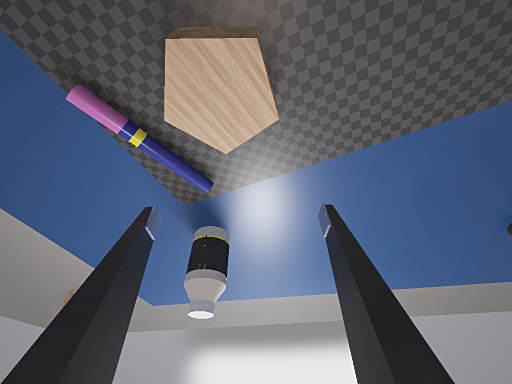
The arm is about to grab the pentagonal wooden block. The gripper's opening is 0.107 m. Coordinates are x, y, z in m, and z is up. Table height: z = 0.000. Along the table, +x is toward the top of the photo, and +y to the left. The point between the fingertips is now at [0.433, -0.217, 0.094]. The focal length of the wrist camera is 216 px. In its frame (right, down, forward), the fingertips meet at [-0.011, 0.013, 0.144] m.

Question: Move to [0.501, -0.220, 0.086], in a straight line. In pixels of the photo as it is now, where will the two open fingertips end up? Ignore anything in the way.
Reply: [126, 106] and [353, 104]

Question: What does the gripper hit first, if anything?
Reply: Nothing

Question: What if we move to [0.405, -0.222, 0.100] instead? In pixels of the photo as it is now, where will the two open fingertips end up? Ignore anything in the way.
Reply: [176, 241] and [320, 239]

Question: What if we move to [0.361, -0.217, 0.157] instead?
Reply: [165, 346] and [317, 344]

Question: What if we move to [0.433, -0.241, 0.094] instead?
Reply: [195, 211] and [355, 209]

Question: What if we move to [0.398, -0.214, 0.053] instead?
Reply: [182, 200] and [299, 199]

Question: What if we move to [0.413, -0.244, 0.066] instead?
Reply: [211, 199] and [340, 198]

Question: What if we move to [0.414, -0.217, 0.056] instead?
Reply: [180, 190] and [305, 189]

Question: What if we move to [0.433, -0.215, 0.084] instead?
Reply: [162, 200] and [314, 198]
